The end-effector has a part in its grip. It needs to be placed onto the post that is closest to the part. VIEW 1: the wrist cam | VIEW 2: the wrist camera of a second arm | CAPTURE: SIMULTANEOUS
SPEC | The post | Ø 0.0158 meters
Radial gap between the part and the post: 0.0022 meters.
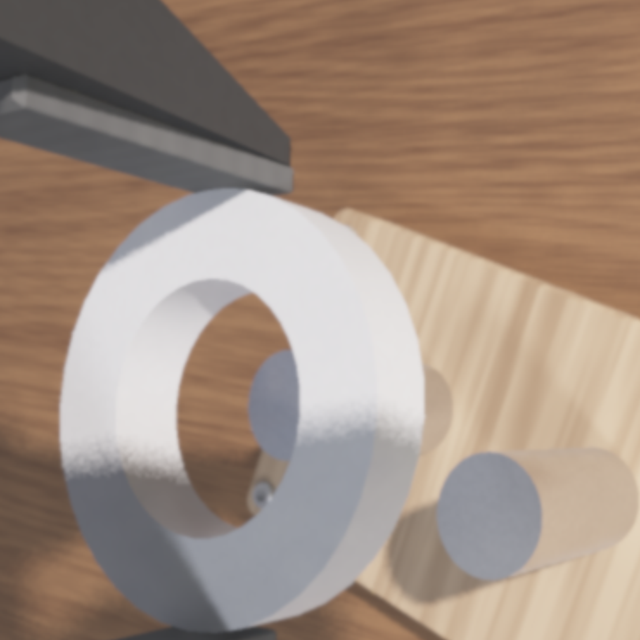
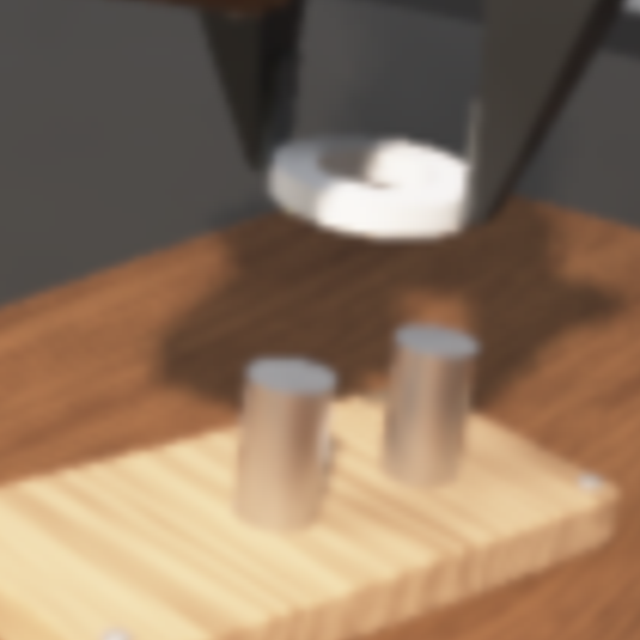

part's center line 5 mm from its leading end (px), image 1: (207, 407)
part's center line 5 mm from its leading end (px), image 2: (376, 171)

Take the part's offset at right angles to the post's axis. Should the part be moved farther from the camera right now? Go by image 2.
Yes

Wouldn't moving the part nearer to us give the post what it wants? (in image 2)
No
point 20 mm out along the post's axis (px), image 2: (303, 269)
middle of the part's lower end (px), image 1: (259, 410)

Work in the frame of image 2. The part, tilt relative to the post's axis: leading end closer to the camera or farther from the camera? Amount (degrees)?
1.9° farther

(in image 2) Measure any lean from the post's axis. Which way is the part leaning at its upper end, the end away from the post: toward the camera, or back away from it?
Toward the camera
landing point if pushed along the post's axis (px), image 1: (503, 416)
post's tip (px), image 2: (291, 375)

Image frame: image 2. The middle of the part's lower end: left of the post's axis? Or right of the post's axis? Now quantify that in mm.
10.5 mm right

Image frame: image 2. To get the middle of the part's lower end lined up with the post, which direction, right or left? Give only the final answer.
left
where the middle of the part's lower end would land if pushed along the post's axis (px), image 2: (348, 398)
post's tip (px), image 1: (488, 515)
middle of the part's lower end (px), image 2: (373, 200)
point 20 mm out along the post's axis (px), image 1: (372, 534)
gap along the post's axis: 35.9 mm
